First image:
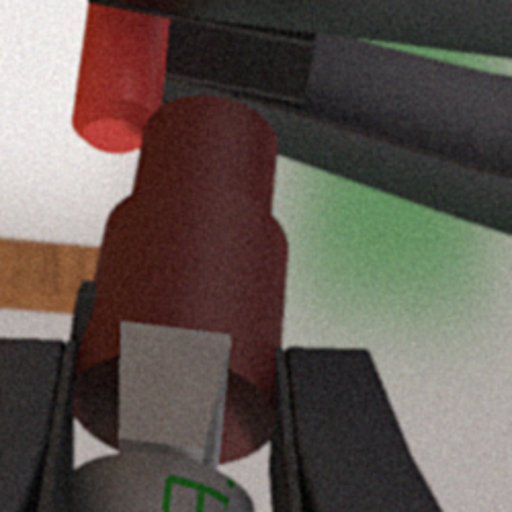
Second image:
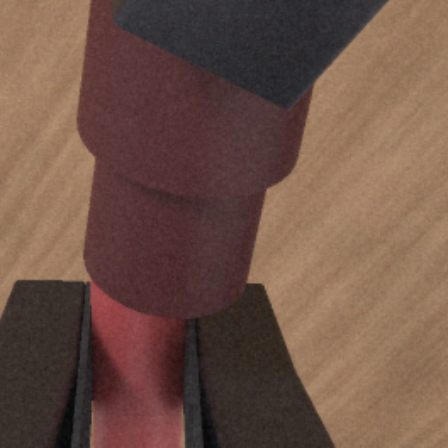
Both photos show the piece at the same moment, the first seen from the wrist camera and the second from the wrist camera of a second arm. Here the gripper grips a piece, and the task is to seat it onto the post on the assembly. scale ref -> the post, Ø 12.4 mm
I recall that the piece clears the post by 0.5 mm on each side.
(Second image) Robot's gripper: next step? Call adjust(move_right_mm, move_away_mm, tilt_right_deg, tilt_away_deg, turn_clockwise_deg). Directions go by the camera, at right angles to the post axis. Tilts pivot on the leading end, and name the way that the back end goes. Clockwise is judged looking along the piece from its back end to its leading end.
adjust(-3.0, 13.2, -7, -4, 0)
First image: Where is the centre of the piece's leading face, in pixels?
(210, 141)
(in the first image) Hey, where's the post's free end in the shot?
(113, 137)
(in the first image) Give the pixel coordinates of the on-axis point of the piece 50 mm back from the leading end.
(161, 490)
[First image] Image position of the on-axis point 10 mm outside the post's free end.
(106, 198)
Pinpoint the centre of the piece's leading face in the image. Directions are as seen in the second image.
(165, 263)
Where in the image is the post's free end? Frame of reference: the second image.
(140, 198)
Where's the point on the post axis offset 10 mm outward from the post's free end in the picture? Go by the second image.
(140, 131)
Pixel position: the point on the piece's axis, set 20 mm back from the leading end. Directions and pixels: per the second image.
(191, 107)
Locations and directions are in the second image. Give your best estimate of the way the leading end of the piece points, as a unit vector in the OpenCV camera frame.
[-0.12, 0.90, 0.41]
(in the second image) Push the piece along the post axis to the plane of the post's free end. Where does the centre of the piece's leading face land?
(165, 275)
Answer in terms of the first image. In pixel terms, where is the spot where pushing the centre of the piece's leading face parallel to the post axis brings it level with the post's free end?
(210, 130)
